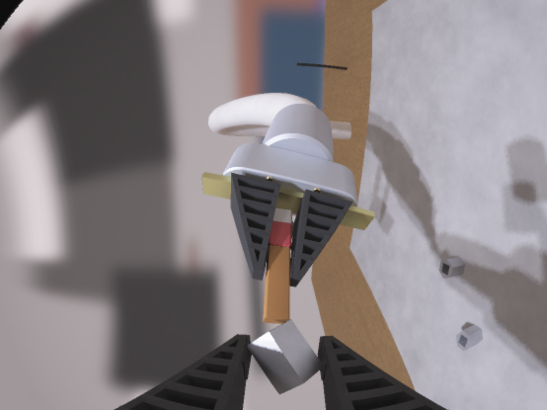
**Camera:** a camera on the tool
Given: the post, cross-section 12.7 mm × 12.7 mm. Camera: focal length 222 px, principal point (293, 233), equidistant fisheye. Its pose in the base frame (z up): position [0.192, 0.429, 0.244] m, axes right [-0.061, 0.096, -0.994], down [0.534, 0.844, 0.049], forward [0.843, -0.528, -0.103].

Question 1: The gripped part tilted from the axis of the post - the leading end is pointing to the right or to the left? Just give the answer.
left

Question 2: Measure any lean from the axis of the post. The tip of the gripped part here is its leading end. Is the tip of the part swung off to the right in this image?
No.

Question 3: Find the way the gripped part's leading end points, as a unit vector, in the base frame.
[-0.05, -0.88, 0.47]

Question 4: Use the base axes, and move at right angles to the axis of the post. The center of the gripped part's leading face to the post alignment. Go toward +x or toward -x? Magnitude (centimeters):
Can't tell exactly from this view: probably between 0.4 cm +x and 1.4 cm +x. I'd look again from closer, or from another side.

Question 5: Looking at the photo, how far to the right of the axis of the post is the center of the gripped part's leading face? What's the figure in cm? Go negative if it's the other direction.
-0.3

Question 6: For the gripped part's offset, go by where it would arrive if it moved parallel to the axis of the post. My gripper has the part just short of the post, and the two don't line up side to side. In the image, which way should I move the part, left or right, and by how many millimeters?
Right, 3 mm

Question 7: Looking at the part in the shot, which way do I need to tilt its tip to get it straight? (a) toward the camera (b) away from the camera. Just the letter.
b

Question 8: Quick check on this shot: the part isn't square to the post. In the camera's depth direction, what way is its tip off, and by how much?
Toward the camera, 6°

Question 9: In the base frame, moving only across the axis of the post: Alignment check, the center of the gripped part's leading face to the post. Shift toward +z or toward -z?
-z

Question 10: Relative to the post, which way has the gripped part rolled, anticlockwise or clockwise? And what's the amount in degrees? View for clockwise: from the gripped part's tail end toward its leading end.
anticlockwise, 10°

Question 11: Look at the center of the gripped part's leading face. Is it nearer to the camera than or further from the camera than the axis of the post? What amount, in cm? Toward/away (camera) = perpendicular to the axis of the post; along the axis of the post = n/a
Can't tell exactly from this view: somewhere between 1.7 cm nearer and 0.6 cm nearer. A closer look or another angle would help.

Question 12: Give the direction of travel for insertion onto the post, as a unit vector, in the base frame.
[0.06, -0.99, -0.10]

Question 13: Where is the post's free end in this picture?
(275, 321)

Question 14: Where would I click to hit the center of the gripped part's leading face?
(269, 333)

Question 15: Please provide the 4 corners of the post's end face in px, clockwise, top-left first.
(265, 317), (290, 319), (285, 324), (262, 322)

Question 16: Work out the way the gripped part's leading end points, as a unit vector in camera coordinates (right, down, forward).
[-0.55, -0.75, 0.37]

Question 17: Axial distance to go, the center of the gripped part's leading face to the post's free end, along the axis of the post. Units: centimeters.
0.9 cm

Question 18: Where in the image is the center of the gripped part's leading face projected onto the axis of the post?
(275, 336)

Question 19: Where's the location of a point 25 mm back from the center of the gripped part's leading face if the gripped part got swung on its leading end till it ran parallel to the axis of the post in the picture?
(268, 384)

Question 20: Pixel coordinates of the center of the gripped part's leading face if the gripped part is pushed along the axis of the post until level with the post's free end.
(270, 316)

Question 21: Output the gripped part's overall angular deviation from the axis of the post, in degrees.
34°
